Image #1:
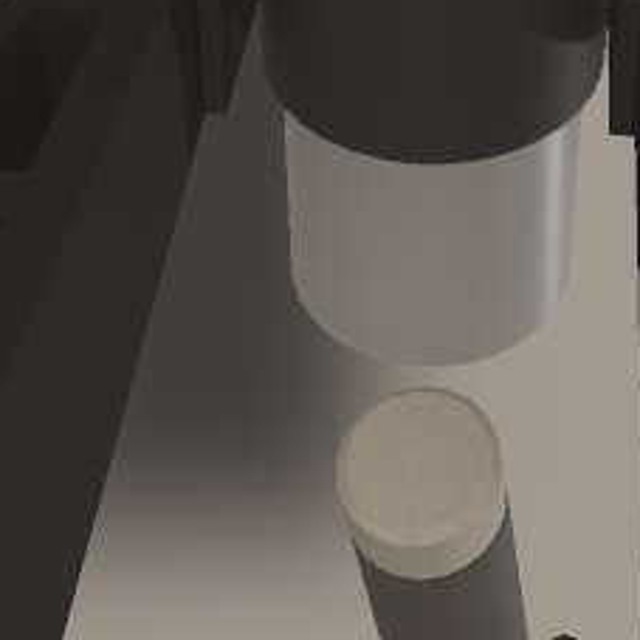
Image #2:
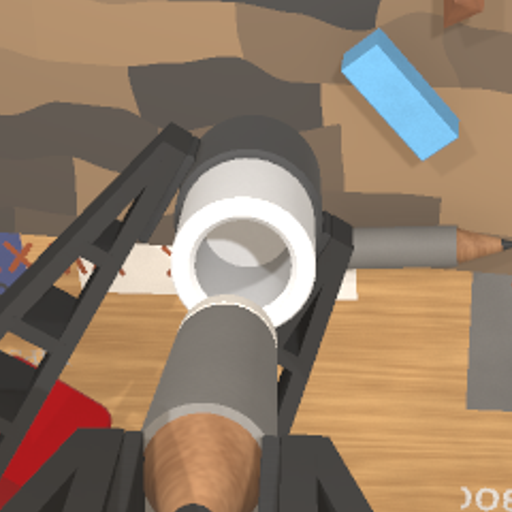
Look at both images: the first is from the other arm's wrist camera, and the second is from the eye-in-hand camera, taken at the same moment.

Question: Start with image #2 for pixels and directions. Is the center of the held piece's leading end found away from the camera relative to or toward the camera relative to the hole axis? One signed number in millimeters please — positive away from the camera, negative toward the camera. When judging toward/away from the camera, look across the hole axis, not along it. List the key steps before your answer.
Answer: Image #2: leading end at [227, 342], hole at [242, 268]
Image #1: leading end at [417, 458], hole at [431, 258]
Let g be the gap along the axis, d the offset away from image #2's camera, and s the offset to the right in image #2
s ≈ -1.1 mm
In image #2 it looks 11.6 mm out along the axis: 0.35 g + 0.94 d + 0.01 s = 11.6
In image #1 it looks 17.8 mm out along the axis: 0.69 g + 0.64 d - 0.34 s = 17.8
Solving: g = 21.1 mm, d = 4.5 mm
=> 4.5
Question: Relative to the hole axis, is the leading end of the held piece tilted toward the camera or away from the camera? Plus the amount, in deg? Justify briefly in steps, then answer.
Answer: If it were straight, the held piece would be seen about 24° from end-on
It's seen about 12° from end-on
Its tail end leans 24 - 12 = 12° toward the camera, so its leading end points away from the camera
=> Away, 12 degrees
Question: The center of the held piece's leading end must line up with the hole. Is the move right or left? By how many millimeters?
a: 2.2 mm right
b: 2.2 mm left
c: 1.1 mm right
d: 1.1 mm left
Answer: c
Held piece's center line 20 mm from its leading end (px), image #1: [438, 556]
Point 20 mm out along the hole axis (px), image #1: [429, 409]
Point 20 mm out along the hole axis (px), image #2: [237, 314]
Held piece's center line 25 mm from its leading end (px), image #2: [220, 381]
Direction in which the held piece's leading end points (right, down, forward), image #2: [0.02, -0.23, 0.97]
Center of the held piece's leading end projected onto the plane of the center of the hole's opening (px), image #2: [233, 291]
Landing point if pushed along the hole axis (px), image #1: [418, 296]
